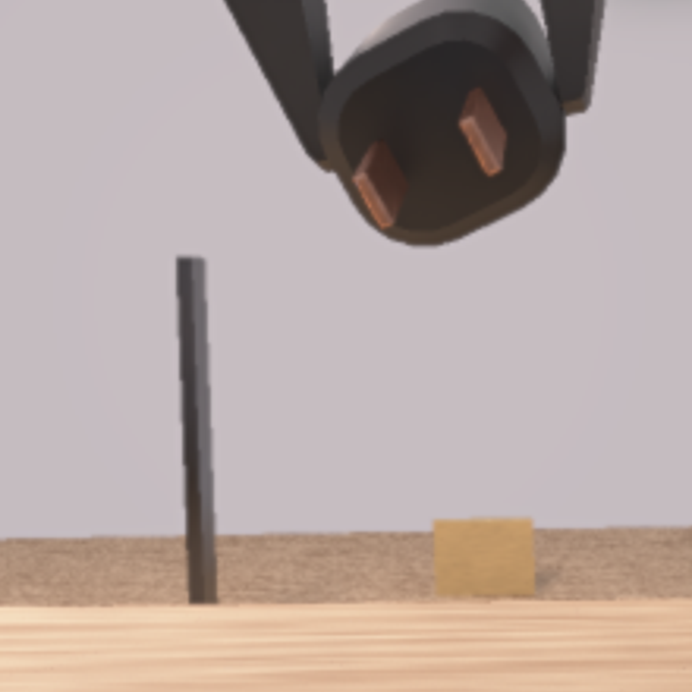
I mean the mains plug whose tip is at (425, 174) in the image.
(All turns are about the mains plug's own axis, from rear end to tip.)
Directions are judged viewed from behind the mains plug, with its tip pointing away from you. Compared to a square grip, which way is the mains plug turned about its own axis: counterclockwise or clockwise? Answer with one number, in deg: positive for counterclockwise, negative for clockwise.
-14
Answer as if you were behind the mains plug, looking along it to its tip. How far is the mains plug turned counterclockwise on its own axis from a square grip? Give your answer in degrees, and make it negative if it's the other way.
-14
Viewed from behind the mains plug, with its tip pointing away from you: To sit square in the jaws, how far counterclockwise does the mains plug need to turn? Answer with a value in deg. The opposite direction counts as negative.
14
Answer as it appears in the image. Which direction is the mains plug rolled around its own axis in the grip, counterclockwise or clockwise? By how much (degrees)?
counterclockwise, 14°
